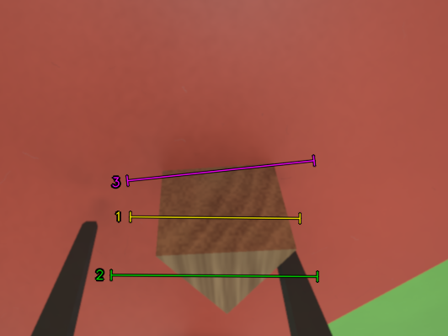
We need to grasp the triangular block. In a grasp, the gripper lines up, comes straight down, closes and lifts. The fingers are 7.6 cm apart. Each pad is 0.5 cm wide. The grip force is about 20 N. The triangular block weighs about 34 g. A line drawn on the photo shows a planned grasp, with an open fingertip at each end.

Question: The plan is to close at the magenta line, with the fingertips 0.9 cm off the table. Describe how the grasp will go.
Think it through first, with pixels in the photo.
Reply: Open fingertips: (127, 180) and (314, 160)
Way in: clear.
Between the pads: nothing. They close 0.3 cm to the side of it.
Answer: The fingers miss it, and close on air.
